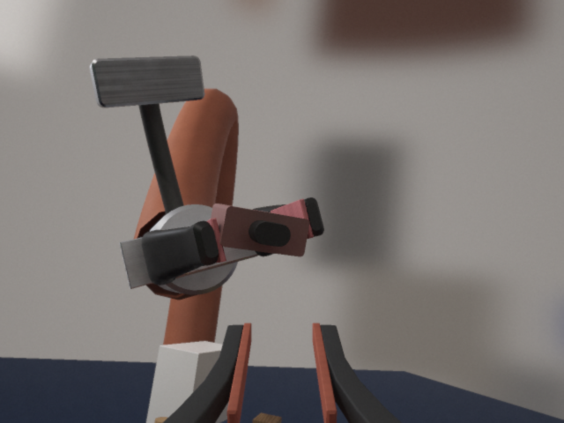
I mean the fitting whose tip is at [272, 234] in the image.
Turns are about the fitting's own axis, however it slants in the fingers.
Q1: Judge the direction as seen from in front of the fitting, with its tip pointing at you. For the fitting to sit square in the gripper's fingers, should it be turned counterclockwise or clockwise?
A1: counterclockwise

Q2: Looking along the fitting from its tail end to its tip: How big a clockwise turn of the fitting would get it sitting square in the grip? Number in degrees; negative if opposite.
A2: 21
